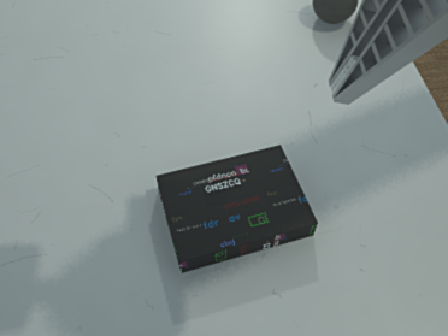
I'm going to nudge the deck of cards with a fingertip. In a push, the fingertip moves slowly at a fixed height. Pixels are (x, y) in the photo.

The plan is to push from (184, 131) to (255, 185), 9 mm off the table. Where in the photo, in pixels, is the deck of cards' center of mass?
(233, 205)

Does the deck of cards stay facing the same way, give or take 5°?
No.
